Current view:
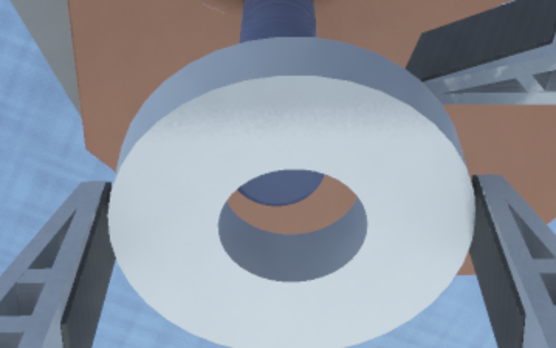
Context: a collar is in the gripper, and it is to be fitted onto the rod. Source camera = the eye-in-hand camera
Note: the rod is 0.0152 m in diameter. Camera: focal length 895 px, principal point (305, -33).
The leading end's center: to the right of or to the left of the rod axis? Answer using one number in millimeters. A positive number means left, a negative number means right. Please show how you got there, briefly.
Leading end at (291, 181), rod at (276, 172)
Gap along the axis ≈ 2.7 mm
Pushed straight on, it lands at (291, 170)
Its miss has a component of 15.2 px right
Scale that way ≈ 6.67 px/mm
Offset = 15.2 / 6.67 = 2.3 mm
Answer: -2.3
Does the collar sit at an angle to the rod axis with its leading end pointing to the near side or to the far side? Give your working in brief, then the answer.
If it were straight, the collar would be seen about 35° from end-on
It's seen about 41° from end-on
Its rear end leans 41 - 35 = 6° to the far side, so its leading end points to the near side
Answer: Near side
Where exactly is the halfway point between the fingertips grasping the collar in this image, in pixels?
(292, 213)
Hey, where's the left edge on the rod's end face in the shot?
(239, 172)
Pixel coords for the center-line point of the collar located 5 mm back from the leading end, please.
(292, 205)
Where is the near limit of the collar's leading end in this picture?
(292, 35)
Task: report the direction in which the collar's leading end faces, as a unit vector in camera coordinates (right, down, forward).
[-0.03, -0.46, 0.89]
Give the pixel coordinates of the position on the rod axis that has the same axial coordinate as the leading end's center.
(276, 182)
